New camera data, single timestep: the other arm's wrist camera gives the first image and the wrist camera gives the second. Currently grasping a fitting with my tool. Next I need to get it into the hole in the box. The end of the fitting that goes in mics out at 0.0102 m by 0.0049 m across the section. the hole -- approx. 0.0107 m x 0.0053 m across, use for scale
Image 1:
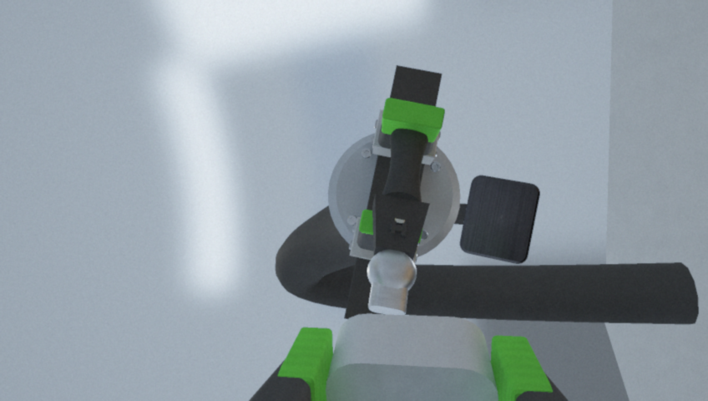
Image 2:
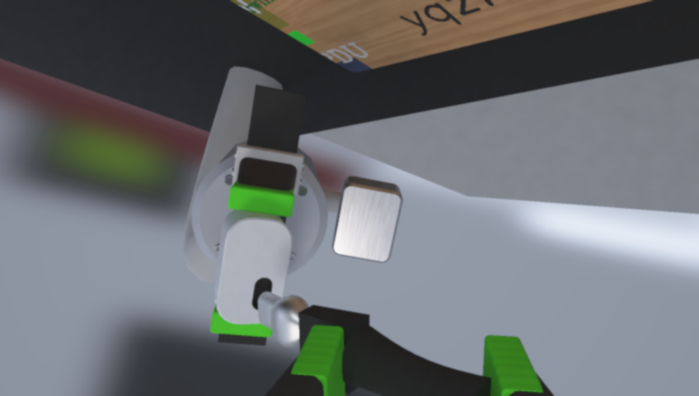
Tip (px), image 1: (386, 311)
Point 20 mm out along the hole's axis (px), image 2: (273, 324)
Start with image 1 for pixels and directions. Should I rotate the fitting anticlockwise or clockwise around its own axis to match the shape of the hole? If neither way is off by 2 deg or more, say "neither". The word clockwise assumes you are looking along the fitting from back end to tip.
Clockwise
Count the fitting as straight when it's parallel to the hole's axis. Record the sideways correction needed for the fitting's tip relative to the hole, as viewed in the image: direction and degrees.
Right, 2°
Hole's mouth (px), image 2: (262, 294)
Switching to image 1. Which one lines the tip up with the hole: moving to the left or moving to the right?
Left
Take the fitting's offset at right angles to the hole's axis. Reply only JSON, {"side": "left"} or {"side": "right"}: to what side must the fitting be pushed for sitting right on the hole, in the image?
{"side": "left"}
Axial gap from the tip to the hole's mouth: 11.5 mm
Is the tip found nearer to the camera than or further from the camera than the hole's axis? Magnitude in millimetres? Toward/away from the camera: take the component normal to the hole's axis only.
Further, 1.1 mm
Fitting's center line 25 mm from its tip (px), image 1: (396, 233)
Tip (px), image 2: (264, 307)
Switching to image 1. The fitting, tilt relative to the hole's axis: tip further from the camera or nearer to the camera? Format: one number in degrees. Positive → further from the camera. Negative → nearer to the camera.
29
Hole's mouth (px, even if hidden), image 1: (380, 337)
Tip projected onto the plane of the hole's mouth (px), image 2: (259, 291)
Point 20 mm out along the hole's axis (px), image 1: (385, 288)
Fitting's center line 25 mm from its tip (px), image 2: (326, 338)
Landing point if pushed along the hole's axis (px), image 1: (384, 341)
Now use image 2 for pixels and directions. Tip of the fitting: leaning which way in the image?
Left
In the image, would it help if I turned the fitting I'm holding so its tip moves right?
Yes
